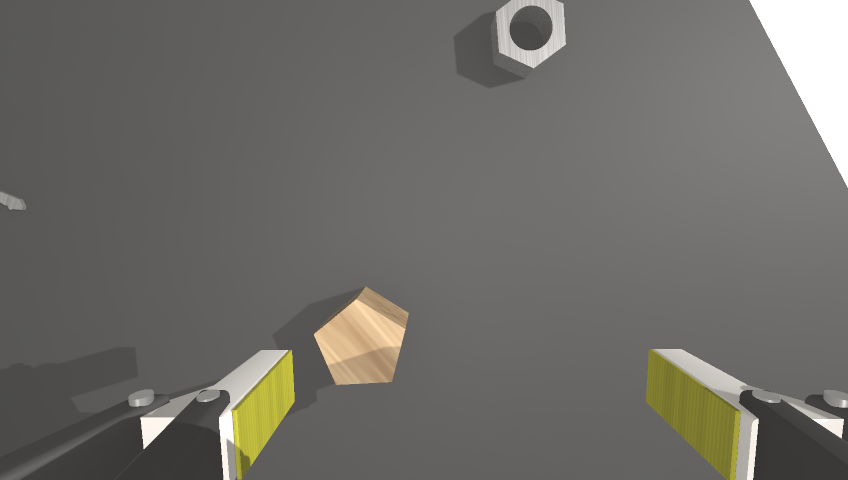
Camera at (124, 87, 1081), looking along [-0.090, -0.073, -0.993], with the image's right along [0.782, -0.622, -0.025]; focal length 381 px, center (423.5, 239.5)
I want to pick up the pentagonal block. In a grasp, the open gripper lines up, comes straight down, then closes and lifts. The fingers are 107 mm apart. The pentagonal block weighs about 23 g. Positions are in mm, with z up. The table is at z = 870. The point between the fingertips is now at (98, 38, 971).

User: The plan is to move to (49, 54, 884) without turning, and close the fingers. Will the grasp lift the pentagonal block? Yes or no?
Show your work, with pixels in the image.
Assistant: Open fingertips: (263, 332) and (461, 331)
Their height above the table: 14 mm
Way in: clear.
The fingers overlap it by 13 mm from their tips.
Width at the pads: 45 mm
Once gripped, the pads press on it head-on.
Weight: about 23 g
Center of mass: (365, 336), 4 mm horizontally from the middle of where it's gripped
The pads can hold that.
Answer: Yes

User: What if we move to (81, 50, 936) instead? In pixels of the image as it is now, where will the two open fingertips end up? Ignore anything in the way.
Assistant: (271, 337) and (541, 336)

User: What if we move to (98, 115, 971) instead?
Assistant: (121, 176) and (489, 170)

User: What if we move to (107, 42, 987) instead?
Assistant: (283, 372) and (701, 372)

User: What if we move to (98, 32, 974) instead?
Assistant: (302, 397) and (666, 397)

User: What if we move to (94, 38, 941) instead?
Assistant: (312, 346) and (594, 346)

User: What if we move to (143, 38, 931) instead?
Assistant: (414, 263) and (686, 261)

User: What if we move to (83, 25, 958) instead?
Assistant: (296, 412) and (609, 413)

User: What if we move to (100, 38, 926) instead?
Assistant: (334, 324) and (590, 323)
